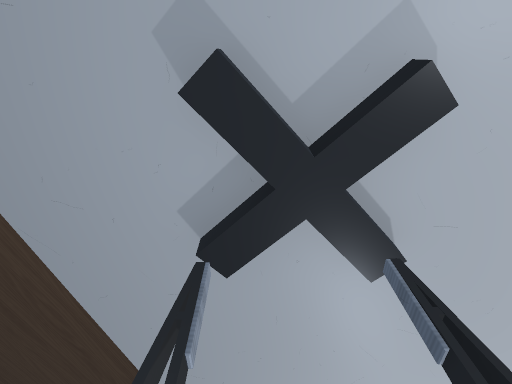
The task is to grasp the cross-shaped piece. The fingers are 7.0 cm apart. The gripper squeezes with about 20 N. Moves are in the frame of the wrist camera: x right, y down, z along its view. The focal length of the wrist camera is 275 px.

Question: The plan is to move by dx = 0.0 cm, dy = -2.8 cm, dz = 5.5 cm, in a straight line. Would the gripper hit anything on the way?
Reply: Yes
